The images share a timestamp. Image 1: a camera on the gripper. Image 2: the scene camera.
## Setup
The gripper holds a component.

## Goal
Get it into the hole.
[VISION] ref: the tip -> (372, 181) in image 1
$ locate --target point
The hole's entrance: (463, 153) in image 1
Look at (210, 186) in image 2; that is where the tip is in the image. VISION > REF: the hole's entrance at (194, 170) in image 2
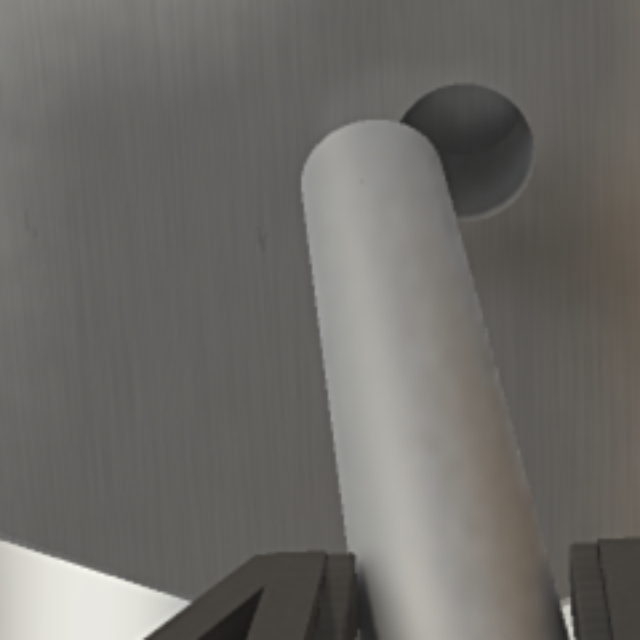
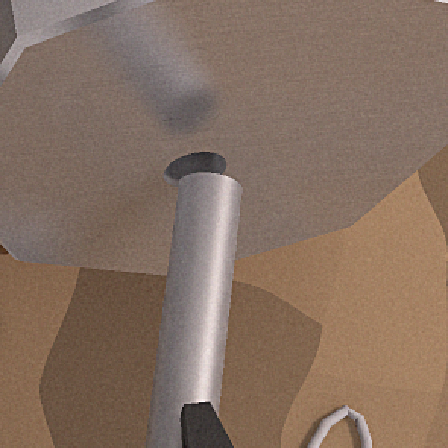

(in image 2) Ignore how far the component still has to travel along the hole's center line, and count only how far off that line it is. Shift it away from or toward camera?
Away
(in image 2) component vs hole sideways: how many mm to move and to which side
2.4 mm, left
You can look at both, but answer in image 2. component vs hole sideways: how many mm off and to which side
2.4 mm, right
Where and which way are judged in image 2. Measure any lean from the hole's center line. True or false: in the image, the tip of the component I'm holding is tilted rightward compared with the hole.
True
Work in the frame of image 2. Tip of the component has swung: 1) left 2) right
2
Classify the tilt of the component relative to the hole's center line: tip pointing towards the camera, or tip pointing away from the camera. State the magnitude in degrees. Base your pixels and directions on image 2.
4° towards
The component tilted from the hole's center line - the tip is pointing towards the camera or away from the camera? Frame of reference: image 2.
towards
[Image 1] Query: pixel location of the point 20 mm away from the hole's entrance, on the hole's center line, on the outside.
(463, 207)
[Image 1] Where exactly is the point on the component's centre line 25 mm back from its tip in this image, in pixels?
(403, 337)
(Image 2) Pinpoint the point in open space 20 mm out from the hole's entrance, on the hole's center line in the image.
(213, 245)
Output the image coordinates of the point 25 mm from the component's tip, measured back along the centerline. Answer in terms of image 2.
(197, 292)
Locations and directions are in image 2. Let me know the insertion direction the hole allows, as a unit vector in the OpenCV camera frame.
[-0.10, -0.83, 0.55]
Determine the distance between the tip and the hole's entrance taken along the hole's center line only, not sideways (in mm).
10.2
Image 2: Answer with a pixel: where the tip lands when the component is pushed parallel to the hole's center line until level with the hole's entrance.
(200, 148)
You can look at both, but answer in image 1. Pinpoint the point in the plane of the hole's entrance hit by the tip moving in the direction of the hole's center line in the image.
(377, 155)
